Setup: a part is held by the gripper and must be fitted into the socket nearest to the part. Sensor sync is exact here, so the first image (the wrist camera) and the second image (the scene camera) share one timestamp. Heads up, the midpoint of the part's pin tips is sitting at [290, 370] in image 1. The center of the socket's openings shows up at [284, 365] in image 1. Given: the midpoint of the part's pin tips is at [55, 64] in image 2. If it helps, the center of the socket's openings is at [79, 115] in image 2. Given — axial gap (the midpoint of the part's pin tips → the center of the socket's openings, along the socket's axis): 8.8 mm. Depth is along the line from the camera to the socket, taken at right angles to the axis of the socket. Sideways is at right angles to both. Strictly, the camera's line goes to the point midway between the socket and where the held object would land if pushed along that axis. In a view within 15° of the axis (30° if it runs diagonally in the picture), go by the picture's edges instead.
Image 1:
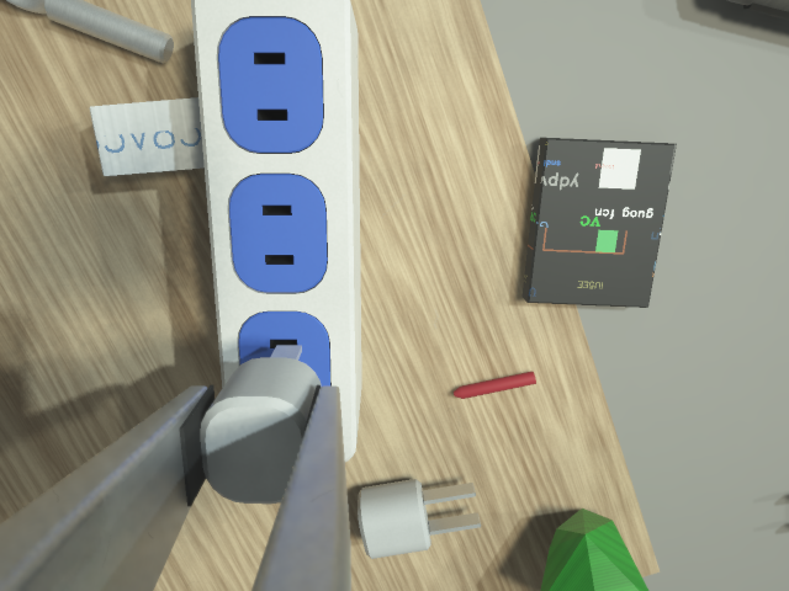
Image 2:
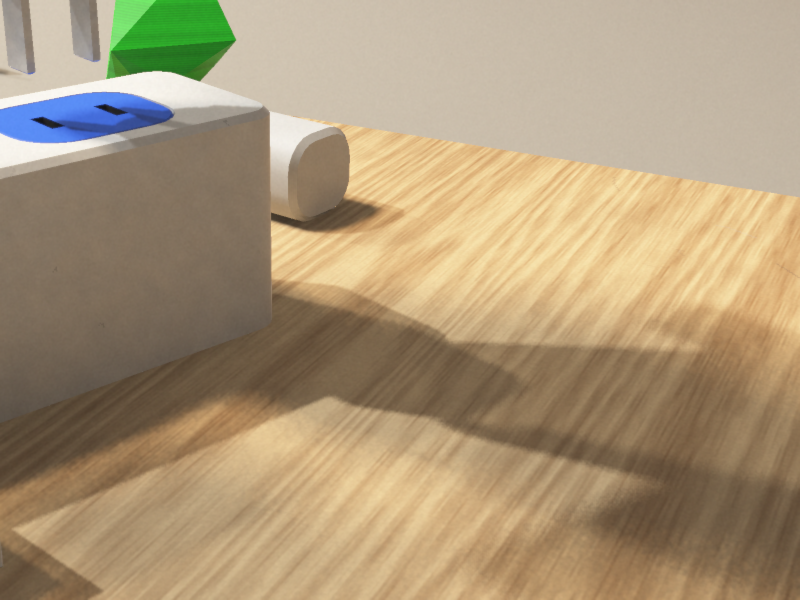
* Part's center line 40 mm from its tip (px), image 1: [256, 451]
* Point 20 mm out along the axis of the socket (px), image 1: [270, 397]
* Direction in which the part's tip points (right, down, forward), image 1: [0.00, -0.25, 0.97]
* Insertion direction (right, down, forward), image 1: [0.00, -0.26, 0.96]
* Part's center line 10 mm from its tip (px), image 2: [50, 6]
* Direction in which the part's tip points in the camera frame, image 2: [-0.02, 0.91, 0.42]
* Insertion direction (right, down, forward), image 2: [-0.03, 0.91, 0.41]
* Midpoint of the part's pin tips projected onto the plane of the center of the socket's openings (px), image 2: [59, 114]
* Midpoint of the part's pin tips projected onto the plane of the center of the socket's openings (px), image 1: [295, 358]
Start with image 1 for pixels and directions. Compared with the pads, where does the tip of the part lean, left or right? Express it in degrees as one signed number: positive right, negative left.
0
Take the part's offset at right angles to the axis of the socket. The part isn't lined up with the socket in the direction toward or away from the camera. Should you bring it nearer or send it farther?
Farther
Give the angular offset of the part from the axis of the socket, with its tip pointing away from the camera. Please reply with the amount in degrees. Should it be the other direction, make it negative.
0
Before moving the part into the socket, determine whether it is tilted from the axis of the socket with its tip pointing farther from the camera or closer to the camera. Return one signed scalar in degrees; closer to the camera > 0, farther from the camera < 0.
0
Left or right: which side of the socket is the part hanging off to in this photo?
right
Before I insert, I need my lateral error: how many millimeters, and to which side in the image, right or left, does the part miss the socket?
2.0 mm, right
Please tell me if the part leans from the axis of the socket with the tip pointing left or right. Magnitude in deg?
Right, 1°
